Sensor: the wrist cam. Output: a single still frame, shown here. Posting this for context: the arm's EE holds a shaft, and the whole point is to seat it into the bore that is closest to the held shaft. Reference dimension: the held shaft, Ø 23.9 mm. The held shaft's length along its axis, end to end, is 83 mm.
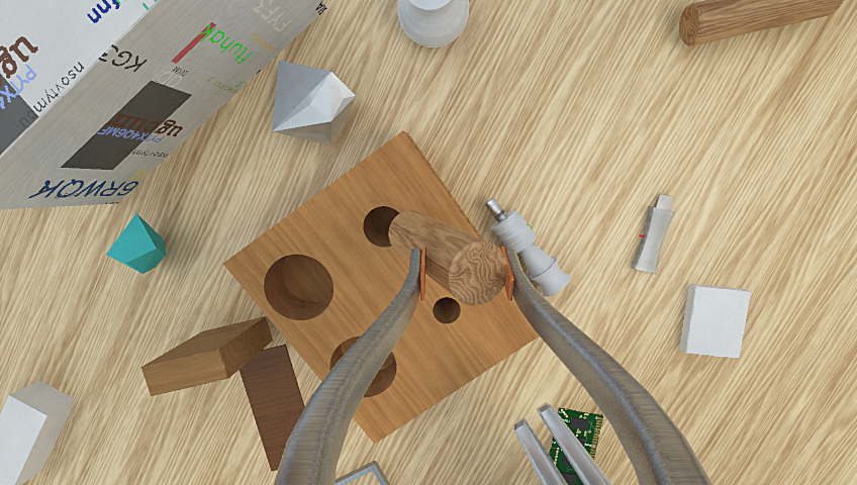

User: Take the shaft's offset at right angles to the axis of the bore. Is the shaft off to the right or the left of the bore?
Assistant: It's off to the right.
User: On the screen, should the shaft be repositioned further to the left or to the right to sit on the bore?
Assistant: It should be repositioned further to the left.
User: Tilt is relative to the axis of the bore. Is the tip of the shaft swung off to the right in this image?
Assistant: No.
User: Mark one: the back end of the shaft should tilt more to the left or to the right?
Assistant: left
